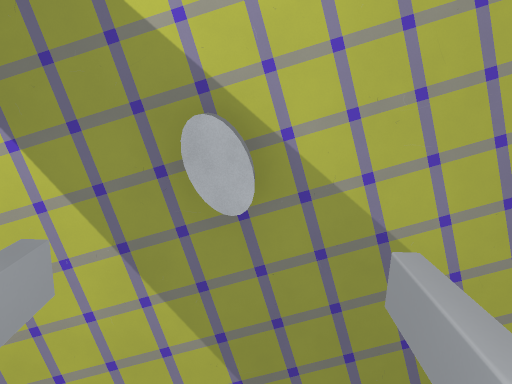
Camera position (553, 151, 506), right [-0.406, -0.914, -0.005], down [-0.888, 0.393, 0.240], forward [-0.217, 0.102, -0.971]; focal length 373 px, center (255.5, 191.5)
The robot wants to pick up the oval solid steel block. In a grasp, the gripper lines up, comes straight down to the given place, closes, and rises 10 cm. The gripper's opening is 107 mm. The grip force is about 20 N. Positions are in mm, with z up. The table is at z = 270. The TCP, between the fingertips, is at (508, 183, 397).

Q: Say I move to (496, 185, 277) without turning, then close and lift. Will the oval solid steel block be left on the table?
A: Yes

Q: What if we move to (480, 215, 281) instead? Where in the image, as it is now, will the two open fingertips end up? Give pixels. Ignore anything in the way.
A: (129, 244) and (295, 250)

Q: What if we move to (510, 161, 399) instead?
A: (110, 237) and (458, 250)

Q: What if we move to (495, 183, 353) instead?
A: (121, 250) and (364, 259)
